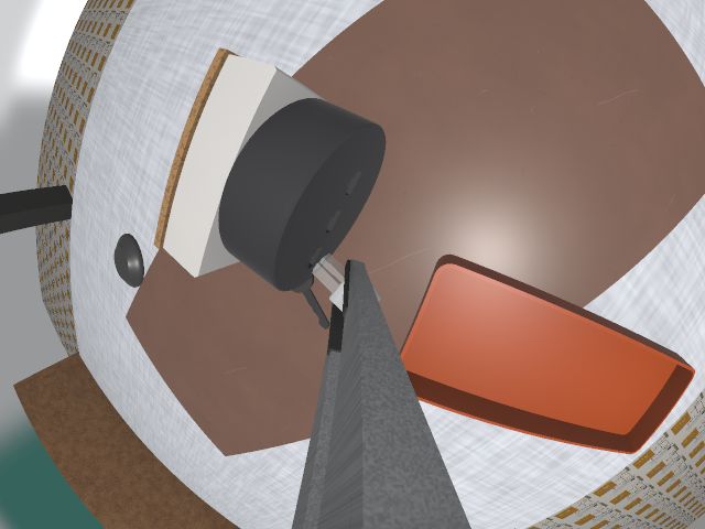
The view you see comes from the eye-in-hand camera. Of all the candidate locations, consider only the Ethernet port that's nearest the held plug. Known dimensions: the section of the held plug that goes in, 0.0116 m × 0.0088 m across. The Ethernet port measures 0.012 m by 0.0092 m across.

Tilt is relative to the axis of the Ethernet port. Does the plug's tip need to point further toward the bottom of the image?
Yes

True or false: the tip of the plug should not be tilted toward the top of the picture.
True
